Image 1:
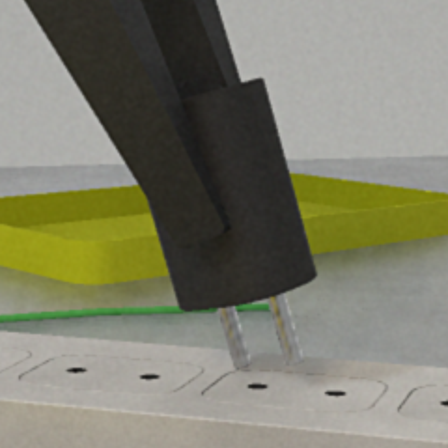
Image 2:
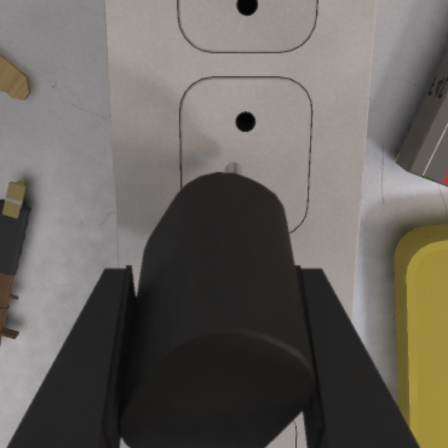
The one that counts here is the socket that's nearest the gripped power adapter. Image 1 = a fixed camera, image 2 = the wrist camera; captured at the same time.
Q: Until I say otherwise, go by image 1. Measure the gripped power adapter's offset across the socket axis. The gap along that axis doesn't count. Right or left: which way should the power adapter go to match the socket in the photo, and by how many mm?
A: Right, 6.7 mm
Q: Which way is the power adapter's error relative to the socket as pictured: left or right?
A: Left
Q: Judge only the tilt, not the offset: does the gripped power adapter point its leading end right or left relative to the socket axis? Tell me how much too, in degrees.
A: Right, 17 degrees
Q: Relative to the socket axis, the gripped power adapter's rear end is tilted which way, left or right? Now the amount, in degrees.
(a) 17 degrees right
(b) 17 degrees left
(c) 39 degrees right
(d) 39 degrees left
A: b
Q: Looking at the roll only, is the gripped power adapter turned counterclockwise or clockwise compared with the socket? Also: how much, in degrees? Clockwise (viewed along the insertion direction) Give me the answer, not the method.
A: Clockwise, 30 degrees
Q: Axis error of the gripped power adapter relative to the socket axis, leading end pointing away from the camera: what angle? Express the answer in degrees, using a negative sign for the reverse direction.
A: -3
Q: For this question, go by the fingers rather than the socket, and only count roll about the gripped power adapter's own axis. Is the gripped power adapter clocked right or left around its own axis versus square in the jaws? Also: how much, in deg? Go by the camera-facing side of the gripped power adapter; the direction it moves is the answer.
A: Left, 30 degrees
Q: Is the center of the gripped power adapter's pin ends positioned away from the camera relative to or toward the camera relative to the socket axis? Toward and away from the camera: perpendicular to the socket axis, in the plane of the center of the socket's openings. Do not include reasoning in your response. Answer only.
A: Away
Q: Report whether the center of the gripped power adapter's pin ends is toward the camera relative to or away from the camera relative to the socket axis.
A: Away
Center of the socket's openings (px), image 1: (296, 389)
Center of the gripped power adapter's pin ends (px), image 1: (268, 365)
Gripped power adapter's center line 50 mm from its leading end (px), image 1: (210, 162)
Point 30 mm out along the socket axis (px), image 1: (299, 263)
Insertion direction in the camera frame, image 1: [-0.02, 0.96, 0.27]
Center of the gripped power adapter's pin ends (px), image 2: (213, 198)
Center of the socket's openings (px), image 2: (244, 160)
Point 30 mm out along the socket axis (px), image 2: (247, 189)
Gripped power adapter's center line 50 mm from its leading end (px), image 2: (213, 342)
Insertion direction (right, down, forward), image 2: [0.03, -0.31, 0.95]
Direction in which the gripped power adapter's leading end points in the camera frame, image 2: [0.00, -0.57, 0.82]
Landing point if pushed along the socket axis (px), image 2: (213, 194)
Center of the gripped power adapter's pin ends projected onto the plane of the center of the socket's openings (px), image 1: (268, 378)
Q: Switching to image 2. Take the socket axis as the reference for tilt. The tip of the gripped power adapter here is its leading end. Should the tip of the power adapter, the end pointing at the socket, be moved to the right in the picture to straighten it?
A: Yes
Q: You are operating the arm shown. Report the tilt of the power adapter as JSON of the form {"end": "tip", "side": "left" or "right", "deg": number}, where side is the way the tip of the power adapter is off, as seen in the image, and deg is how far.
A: {"end": "tip", "side": "left", "deg": 2}
